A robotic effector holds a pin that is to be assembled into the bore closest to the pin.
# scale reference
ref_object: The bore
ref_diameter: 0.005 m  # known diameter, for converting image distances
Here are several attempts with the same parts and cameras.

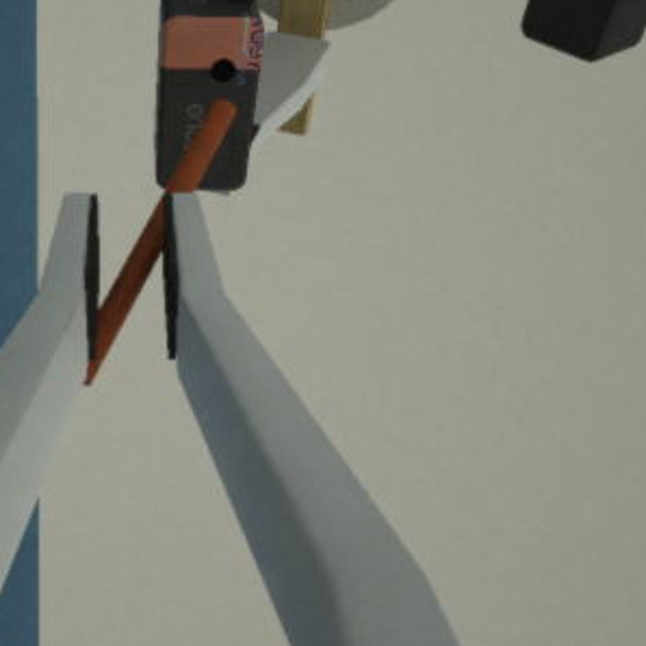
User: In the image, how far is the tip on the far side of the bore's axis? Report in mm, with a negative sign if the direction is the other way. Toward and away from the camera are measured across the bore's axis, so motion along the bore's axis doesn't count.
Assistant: 3.0

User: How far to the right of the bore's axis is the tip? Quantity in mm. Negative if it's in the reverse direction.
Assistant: -0.8
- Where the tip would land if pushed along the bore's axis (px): (221, 85)
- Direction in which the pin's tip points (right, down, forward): [0.43, -0.79, 0.44]

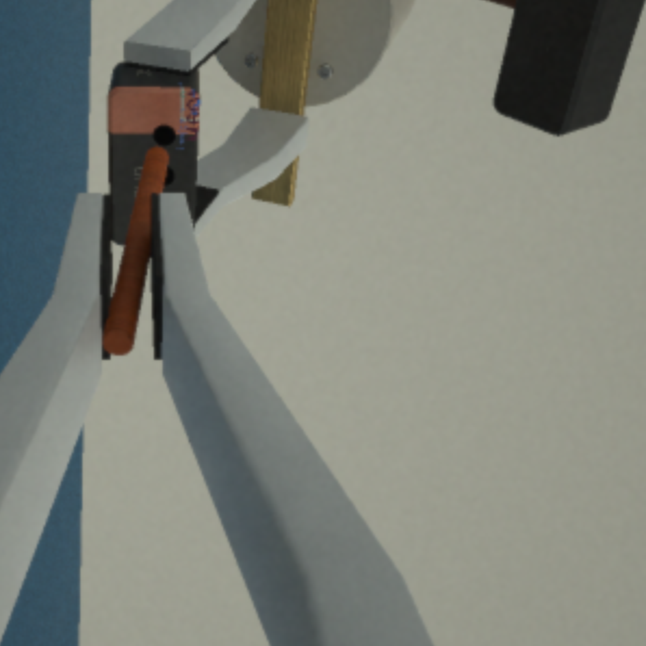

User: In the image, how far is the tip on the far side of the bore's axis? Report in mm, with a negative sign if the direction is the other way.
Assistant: 0.1

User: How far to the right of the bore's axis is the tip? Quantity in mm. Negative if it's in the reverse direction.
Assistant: -1.1
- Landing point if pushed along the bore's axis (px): (158, 135)
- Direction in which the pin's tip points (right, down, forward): [0.12, -0.55, 0.82]

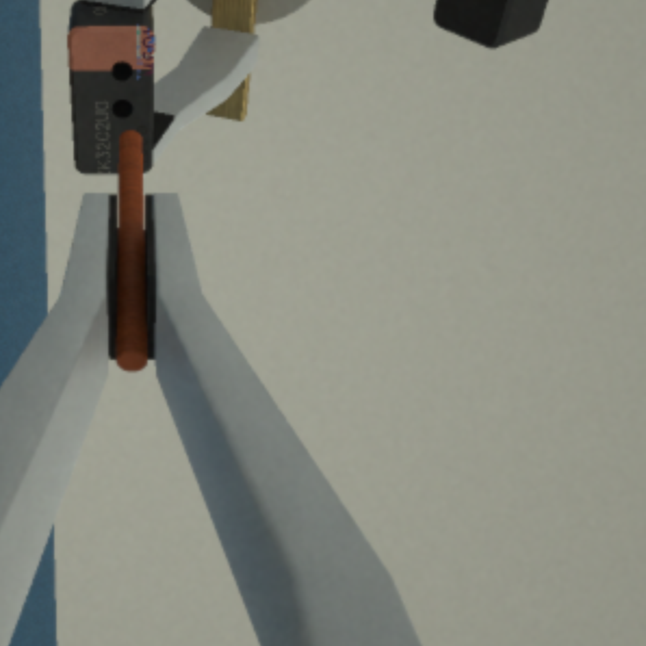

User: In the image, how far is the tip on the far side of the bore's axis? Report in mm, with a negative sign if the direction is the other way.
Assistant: -0.3

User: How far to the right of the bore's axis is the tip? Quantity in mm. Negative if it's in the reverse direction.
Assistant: 1.8
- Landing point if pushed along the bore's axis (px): (130, 70)
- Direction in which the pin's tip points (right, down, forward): [0.00, -0.65, 0.76]

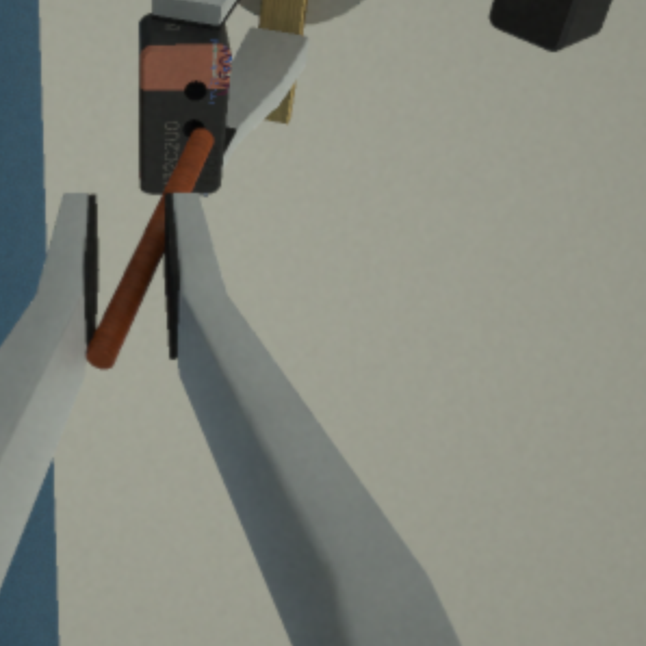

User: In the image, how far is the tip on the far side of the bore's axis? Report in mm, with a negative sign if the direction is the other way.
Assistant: -1.1

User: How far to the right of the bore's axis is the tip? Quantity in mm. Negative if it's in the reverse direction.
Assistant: 0.2
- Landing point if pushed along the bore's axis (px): (196, 86)
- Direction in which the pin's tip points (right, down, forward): [0.31, -0.65, 0.69]

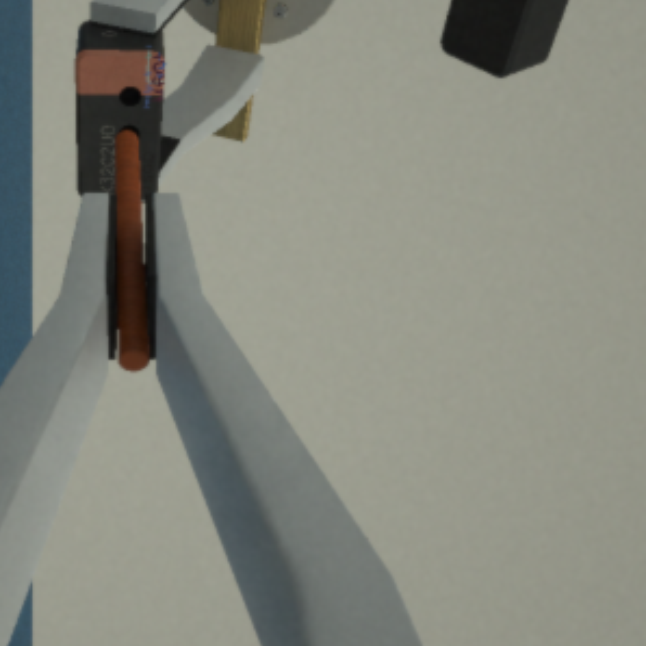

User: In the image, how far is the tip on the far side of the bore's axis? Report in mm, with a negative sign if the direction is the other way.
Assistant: -1.4

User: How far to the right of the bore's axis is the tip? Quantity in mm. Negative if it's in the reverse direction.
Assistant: -0.8
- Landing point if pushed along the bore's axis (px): (126, 90)
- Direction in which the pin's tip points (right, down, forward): [-0.02, -0.65, 0.76]

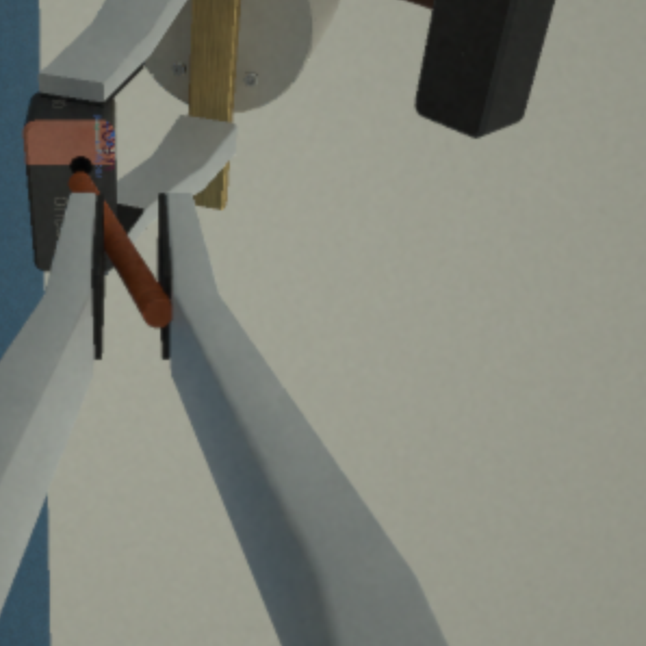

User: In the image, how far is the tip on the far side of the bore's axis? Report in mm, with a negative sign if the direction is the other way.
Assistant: -1.6
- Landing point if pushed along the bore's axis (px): (81, 159)
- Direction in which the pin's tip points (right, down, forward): [-0.23, -0.40, 0.89]

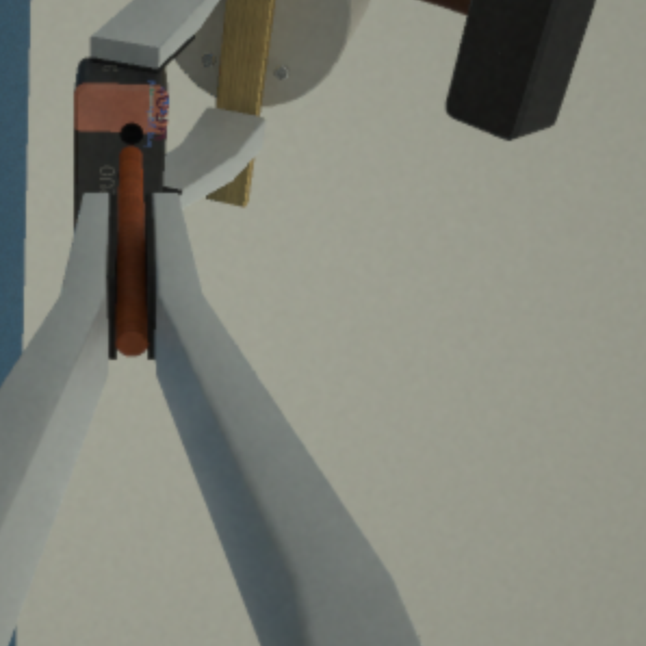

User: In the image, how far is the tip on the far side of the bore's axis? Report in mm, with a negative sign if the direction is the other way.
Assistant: 2.3

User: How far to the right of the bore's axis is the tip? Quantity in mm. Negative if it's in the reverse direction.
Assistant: -0.2
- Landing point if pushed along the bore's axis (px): (130, 144)
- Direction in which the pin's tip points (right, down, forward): [0.00, -0.56, 0.83]

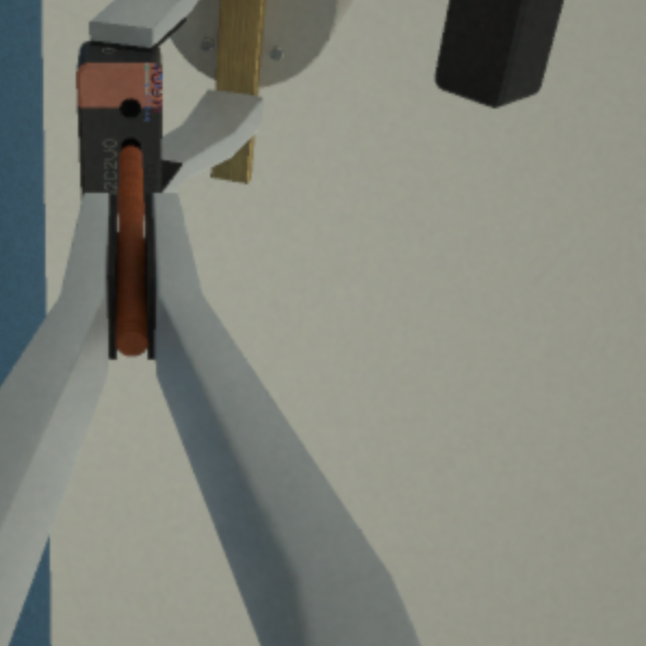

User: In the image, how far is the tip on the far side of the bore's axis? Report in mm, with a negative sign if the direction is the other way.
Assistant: 0.0

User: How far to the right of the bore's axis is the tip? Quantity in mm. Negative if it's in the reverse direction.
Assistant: 0.0
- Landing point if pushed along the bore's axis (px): (130, 108)
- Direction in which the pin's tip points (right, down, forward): [0.00, -0.56, 0.83]
